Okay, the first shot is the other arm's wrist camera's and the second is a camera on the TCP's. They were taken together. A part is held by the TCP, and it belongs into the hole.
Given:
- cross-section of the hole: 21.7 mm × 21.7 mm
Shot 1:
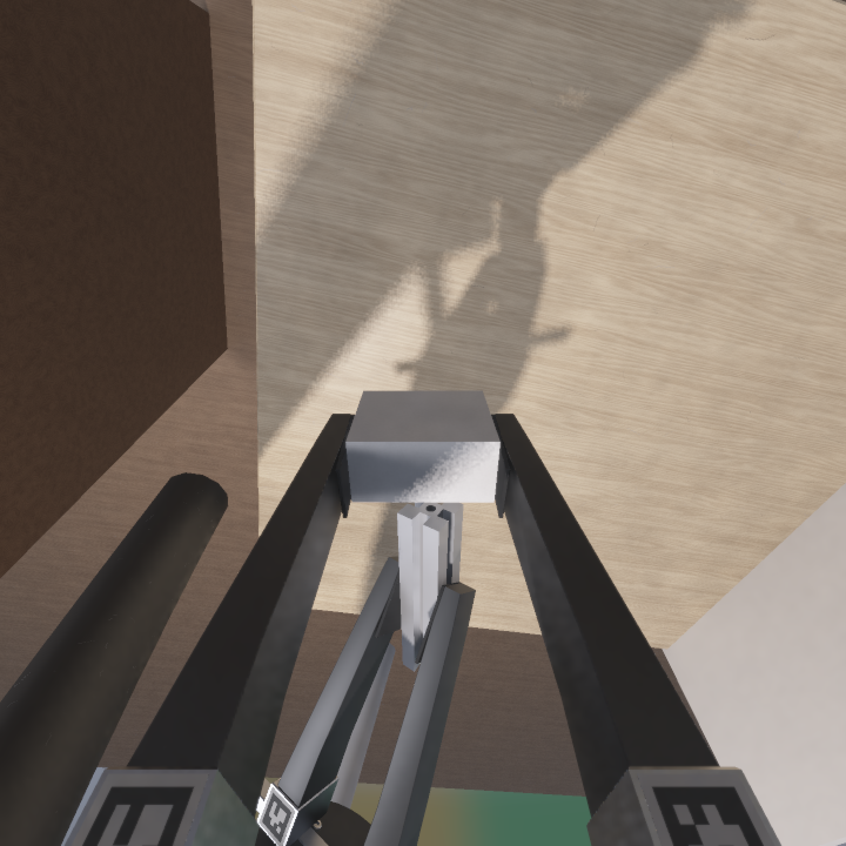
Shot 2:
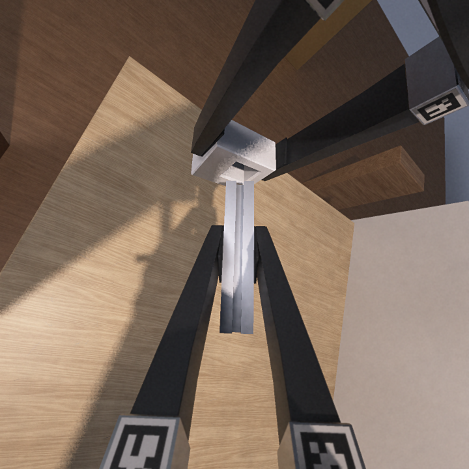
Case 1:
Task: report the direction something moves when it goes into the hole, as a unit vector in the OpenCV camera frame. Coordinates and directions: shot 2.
[0.03, -0.96, 0.28]

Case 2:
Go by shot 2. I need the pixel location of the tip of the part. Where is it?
[240, 187]

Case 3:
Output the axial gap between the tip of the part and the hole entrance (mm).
14.8 mm

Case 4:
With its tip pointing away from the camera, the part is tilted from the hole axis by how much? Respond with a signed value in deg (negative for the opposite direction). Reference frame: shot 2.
0

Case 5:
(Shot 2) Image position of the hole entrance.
[240, 174]

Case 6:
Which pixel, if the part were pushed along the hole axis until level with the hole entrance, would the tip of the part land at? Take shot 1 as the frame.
[431, 479]

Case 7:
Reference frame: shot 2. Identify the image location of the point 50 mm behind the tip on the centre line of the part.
[238, 252]

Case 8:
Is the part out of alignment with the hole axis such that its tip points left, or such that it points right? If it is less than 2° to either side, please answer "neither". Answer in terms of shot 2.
neither

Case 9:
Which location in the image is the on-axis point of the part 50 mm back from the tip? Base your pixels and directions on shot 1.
[429, 592]

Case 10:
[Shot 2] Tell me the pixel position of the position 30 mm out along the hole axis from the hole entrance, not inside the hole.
[239, 209]

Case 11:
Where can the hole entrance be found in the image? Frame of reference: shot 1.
[438, 472]

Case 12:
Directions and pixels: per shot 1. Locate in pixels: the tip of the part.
[430, 508]

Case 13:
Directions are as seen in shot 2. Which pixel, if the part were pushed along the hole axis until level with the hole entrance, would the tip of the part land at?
[240, 170]

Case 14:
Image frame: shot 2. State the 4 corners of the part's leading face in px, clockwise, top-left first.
[226, 180], [254, 181], [252, 194], [227, 193]

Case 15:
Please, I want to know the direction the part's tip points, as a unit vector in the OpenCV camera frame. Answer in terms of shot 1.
[0.00, -0.89, -0.46]

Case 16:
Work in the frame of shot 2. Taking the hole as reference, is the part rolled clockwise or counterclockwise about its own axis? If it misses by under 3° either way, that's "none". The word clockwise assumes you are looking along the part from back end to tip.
Counterclockwise

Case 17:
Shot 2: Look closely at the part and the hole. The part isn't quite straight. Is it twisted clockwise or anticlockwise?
anticlockwise

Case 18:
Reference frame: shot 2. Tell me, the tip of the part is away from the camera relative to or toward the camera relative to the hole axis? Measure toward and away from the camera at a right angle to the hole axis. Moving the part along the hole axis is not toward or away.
Toward

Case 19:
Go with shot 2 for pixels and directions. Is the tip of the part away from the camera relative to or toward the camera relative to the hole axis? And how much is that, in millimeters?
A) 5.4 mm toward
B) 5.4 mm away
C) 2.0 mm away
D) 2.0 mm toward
A

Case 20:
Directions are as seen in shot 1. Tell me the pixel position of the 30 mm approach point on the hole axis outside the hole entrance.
[437, 529]

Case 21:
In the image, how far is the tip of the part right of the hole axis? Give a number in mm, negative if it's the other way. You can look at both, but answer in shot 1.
-2.9

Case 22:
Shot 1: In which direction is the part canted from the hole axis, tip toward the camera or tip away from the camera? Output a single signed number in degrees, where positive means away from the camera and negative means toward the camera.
0
